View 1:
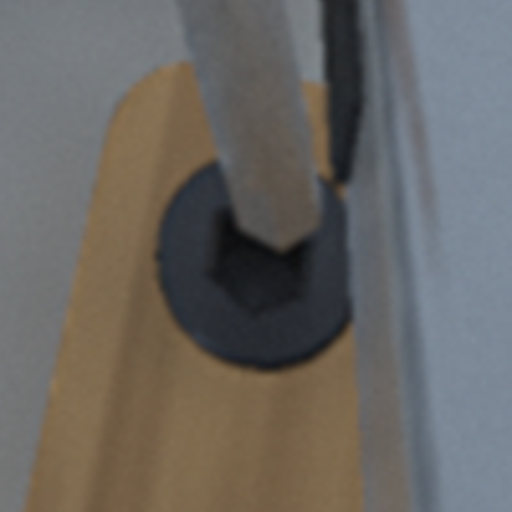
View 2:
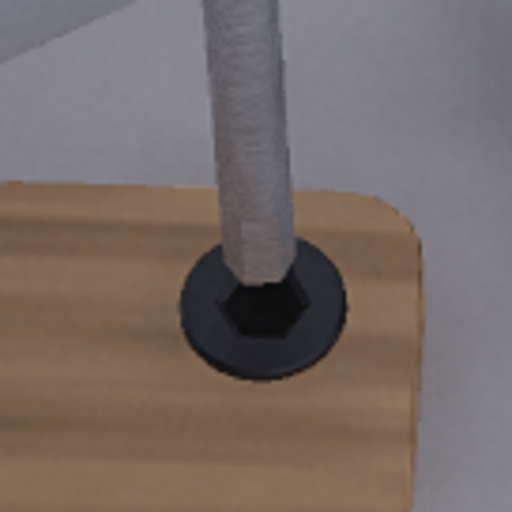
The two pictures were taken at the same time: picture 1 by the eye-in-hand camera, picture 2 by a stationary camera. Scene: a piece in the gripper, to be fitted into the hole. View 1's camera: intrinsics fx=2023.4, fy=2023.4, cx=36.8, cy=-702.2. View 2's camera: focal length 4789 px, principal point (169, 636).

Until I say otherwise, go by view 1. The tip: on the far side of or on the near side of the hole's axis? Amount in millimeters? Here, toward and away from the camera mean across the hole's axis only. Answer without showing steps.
far side, 0.3 mm

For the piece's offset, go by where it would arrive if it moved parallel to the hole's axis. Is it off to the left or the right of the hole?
right

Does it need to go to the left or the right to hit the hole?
left

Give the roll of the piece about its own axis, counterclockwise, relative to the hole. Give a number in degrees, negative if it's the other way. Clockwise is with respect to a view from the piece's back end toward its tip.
11

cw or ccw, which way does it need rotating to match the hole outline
cw

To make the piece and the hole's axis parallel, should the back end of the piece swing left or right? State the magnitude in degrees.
right, 9°

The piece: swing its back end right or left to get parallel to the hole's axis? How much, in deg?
right, 9°
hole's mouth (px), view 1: (260, 253)
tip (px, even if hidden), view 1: (279, 204)
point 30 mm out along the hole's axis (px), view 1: (278, 76)
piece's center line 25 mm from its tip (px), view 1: (239, 39)
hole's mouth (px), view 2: (262, 301)
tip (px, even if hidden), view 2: (260, 261)
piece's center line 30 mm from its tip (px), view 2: (243, 43)
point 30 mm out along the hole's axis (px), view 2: (244, 129)
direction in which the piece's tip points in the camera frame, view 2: [0.06, 0.58, 0.81]
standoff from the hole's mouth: 8.9 mm
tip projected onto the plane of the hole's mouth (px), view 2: (265, 310)
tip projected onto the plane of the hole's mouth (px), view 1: (274, 251)
